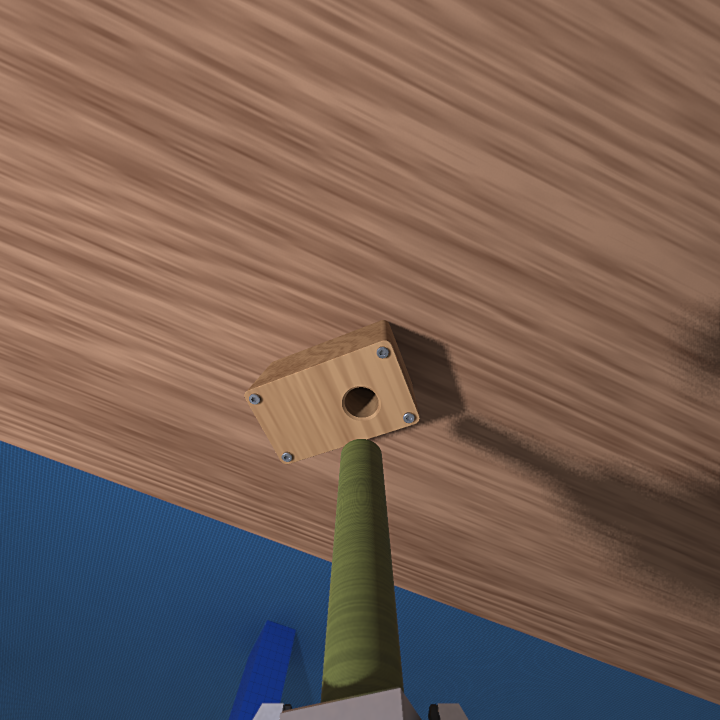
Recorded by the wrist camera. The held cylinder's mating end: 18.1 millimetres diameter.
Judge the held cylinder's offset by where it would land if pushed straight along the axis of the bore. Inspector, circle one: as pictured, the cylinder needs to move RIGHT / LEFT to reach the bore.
Left
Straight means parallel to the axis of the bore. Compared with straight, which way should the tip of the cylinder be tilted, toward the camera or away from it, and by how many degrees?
Away from the camera, 3°
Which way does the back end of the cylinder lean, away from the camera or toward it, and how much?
Away from the camera, 3 degrees.
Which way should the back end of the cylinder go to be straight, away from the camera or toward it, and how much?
Toward the camera, 3 degrees.
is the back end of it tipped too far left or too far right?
right
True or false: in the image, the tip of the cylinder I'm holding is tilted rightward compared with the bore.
False
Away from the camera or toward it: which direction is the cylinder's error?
Away from the camera.
